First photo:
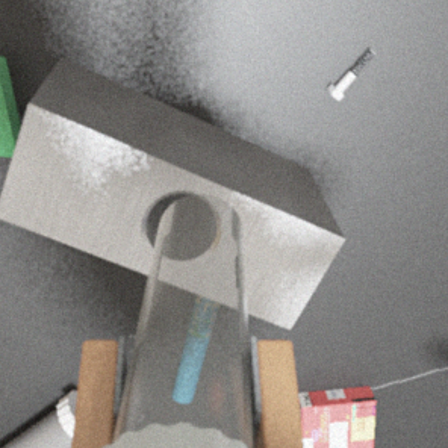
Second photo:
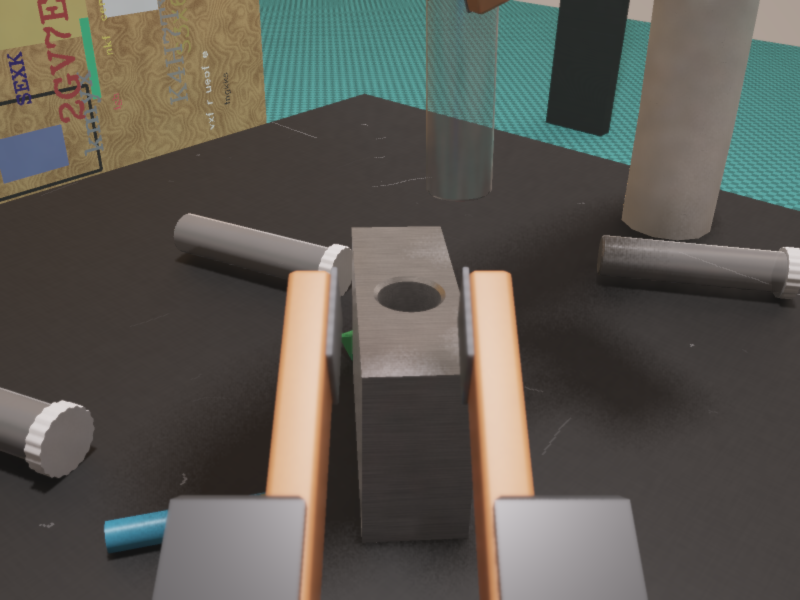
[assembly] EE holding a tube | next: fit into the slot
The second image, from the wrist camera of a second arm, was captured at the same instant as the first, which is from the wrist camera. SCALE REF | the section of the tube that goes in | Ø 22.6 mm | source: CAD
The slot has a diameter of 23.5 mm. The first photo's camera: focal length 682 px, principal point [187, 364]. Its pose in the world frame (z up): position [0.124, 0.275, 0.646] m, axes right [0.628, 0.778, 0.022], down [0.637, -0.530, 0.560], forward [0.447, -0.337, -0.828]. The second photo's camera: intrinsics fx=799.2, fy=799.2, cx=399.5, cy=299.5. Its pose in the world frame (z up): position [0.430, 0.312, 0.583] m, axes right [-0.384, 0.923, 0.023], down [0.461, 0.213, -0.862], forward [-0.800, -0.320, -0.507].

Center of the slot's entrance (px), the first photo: [181, 230]
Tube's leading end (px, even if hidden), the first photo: [200, 233]
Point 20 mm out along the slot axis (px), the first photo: [182, 256]
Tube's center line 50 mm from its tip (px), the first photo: [192, 331]
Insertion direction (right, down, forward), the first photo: [-0.02, -0.56, 0.83]
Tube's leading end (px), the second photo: [458, 191]
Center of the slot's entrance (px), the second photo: [409, 293]
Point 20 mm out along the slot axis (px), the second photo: [411, 244]
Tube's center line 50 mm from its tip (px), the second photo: [461, 40]
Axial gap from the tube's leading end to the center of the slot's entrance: 39 mm
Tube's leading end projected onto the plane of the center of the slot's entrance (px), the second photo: [452, 289]
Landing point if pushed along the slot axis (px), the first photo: [196, 183]
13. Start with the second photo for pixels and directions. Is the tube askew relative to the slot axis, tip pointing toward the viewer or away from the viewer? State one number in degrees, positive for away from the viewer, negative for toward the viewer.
-3
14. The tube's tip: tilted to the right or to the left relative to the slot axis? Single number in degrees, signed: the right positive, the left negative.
2
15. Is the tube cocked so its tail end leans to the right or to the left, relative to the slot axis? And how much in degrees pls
Left, 2°
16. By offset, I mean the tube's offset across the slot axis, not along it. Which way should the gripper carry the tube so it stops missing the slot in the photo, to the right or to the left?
It should carry it to the left.
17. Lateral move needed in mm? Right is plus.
-16 mm
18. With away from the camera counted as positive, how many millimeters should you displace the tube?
-4 mm
